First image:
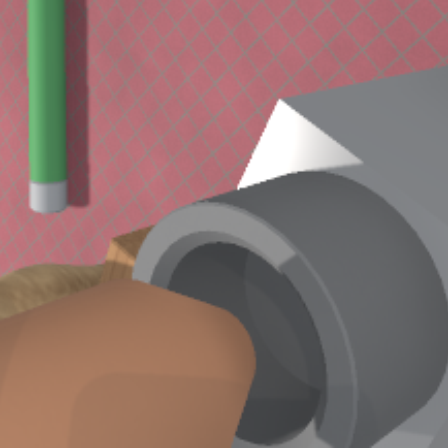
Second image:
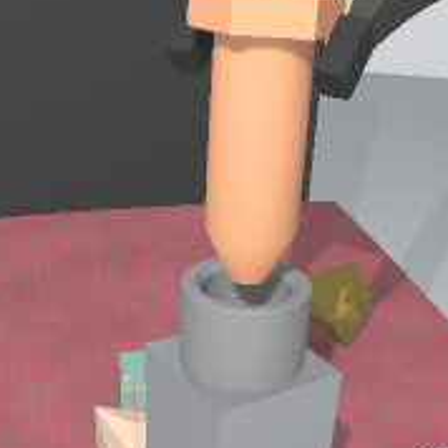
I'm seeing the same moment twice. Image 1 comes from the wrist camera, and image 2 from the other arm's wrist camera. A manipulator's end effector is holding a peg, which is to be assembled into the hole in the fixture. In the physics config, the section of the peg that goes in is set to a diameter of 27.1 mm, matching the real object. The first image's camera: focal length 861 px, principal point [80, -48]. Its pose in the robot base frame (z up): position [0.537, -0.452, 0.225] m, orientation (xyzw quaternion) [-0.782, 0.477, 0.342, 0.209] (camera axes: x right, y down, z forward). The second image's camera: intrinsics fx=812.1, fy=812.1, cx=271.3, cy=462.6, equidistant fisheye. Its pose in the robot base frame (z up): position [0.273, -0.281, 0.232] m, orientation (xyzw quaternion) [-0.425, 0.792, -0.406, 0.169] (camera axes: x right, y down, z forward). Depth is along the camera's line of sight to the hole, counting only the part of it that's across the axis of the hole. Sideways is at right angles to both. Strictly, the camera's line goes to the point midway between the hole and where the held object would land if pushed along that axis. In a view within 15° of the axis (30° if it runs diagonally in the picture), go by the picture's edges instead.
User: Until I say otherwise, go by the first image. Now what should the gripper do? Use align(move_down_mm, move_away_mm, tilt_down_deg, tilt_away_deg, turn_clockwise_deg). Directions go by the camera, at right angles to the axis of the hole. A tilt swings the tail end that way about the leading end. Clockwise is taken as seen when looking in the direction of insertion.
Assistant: align(-0.1, 0.1, 0, 1, 0)
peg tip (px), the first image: [222, 349]
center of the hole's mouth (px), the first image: [228, 345]
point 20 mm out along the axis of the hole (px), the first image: [129, 394]
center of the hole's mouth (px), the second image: [247, 281]
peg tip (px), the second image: [247, 276]
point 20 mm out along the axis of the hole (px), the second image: [251, 220]
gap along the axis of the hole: 1.6 mm
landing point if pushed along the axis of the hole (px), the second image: [247, 281]
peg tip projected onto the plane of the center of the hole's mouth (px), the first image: [229, 345]
